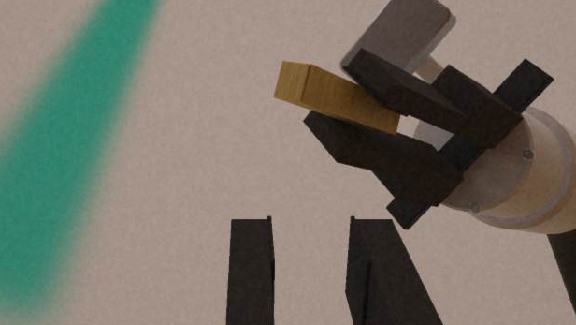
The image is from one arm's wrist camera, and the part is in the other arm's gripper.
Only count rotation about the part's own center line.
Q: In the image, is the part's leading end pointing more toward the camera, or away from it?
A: toward

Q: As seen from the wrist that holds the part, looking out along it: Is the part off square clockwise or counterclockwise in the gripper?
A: clockwise
